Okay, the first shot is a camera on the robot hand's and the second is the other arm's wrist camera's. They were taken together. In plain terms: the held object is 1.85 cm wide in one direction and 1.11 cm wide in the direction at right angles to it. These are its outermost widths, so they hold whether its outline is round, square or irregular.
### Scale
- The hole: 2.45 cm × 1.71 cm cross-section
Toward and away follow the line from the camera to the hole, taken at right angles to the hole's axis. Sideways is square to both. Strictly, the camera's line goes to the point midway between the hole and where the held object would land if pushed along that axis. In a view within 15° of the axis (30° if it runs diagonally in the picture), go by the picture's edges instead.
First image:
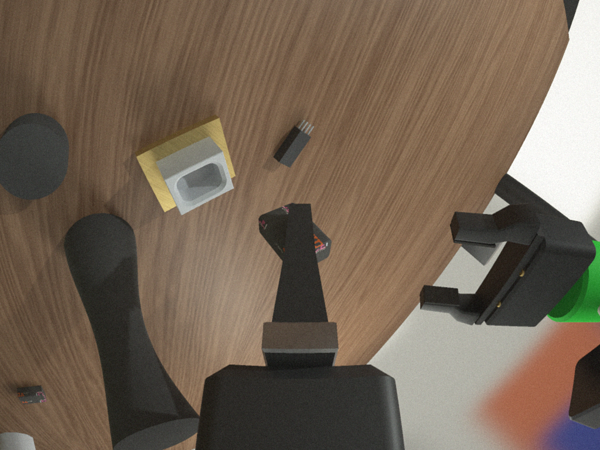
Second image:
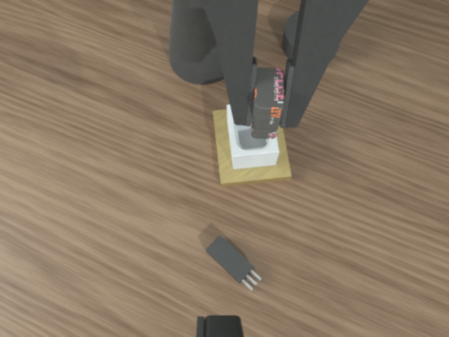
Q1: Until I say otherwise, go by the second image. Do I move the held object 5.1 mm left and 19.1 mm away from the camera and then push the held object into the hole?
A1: No. Roll the held object 8.7 deg counterclockwise, as seen from its tail end. Then make that move, and slide it straight in.

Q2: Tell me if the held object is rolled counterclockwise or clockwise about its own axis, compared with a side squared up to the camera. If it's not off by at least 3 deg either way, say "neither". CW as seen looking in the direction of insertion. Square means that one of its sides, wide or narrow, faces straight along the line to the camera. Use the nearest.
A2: counterclockwise
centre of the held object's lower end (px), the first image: (276, 217)
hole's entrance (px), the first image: (201, 184)
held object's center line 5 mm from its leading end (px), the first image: (282, 224)
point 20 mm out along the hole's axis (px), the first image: (214, 205)
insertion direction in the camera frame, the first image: [-0.56, -0.59, 0.58]
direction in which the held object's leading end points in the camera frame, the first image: [-0.56, -0.59, 0.58]
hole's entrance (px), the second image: (252, 127)
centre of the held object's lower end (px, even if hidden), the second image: (263, 120)
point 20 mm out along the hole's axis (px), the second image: (254, 110)
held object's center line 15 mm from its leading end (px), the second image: (266, 103)
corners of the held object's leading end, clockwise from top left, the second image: (252, 103), (275, 103), (275, 138), (252, 137)
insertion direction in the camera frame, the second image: [0.03, 0.36, 0.93]
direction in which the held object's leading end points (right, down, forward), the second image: [0.02, 0.36, 0.93]
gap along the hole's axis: 45.6 mm
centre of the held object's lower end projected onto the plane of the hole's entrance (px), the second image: (257, 159)
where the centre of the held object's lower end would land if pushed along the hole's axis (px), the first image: (233, 168)

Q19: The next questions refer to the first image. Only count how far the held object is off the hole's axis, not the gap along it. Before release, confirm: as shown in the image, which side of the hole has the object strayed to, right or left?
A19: Right

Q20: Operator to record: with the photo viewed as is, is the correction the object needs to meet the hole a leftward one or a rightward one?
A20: Leftward
